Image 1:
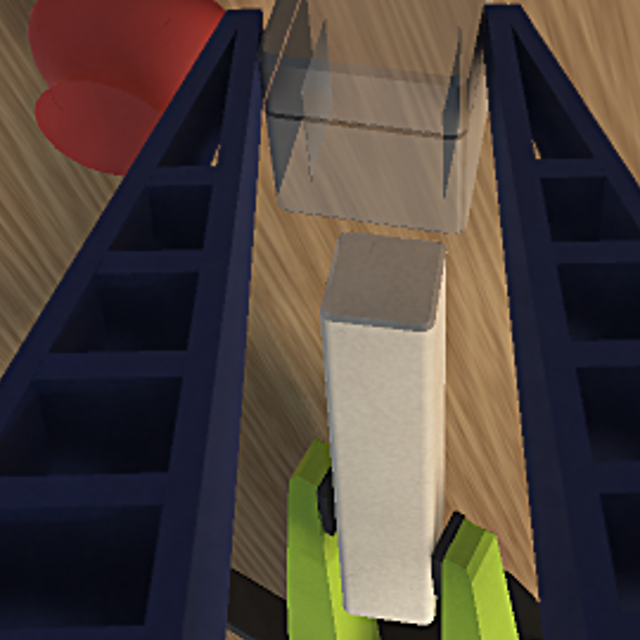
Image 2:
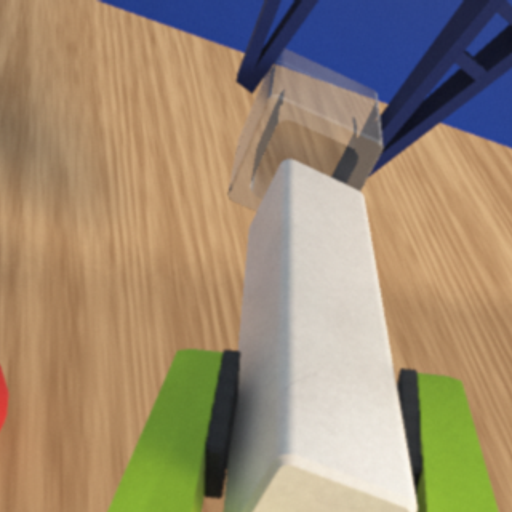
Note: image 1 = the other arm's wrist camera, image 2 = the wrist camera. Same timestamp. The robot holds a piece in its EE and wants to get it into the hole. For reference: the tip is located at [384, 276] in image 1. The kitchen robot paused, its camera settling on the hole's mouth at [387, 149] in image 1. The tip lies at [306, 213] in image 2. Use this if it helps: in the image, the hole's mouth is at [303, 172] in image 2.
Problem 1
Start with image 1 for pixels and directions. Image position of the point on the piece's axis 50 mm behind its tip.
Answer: [391, 504]
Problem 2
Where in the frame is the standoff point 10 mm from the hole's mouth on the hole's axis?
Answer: [389, 205]
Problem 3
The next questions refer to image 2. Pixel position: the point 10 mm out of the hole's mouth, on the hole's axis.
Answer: [302, 199]
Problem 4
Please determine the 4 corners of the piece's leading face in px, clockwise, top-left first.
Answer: [286, 159], [361, 195], [324, 263], [251, 230]
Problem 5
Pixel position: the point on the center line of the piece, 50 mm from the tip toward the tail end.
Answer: [312, 404]
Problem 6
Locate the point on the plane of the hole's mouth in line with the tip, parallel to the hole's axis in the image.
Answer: [308, 156]
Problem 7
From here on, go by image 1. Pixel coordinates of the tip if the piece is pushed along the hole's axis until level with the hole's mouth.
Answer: [378, 169]
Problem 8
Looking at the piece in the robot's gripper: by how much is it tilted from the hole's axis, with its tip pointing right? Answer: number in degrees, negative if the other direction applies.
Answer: 1
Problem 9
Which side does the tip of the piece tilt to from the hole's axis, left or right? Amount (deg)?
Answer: right, 1°
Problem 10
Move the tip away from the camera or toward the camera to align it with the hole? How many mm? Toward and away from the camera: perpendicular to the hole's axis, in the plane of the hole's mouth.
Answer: away, 2.7 mm
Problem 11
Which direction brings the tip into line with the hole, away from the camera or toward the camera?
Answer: away
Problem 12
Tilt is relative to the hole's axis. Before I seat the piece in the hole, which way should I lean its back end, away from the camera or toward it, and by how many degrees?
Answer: Away from the camera, by 4 degrees.
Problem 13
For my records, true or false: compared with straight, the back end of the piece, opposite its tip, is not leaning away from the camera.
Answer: True
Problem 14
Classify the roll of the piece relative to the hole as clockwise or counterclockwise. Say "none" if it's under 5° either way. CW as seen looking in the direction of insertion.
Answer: none
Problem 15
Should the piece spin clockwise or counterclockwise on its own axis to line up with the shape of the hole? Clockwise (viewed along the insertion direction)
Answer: counterclockwise
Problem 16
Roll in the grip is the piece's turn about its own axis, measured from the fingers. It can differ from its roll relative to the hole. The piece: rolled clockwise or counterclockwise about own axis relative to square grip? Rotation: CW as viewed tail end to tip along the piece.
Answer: clockwise
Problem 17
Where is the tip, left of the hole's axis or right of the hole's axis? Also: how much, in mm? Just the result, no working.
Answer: left, 1.1 mm
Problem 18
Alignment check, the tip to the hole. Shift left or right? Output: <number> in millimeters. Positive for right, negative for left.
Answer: 1.1
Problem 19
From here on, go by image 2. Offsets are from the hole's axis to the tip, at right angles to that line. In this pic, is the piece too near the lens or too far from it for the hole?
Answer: Too near
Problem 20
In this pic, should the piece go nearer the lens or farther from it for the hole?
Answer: Farther
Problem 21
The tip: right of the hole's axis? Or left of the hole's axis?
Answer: right
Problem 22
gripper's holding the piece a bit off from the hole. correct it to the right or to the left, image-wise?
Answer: to the left
